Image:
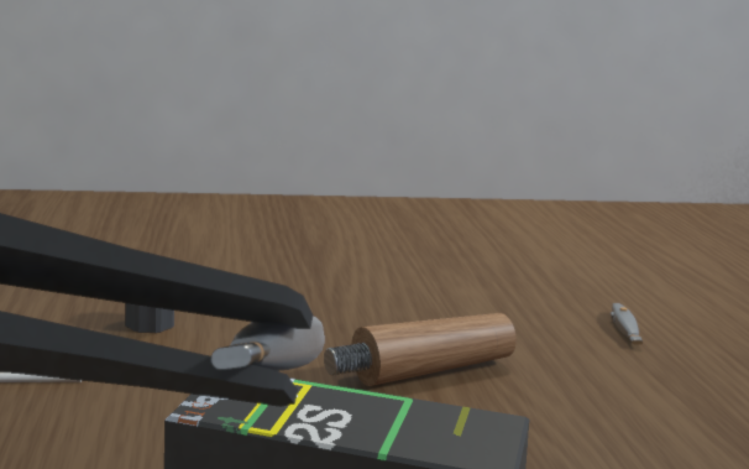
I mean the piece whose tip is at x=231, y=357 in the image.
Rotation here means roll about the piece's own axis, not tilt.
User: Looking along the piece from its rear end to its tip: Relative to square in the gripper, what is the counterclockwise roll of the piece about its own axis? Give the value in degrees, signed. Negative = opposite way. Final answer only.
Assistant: -17
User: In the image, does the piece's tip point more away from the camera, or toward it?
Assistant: Toward
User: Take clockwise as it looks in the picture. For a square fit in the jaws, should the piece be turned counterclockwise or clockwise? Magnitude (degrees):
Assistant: Clockwise, 17°
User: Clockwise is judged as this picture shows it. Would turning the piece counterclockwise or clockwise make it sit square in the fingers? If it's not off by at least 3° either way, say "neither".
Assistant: Clockwise
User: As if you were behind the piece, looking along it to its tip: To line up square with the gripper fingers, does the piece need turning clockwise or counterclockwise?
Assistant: Counterclockwise
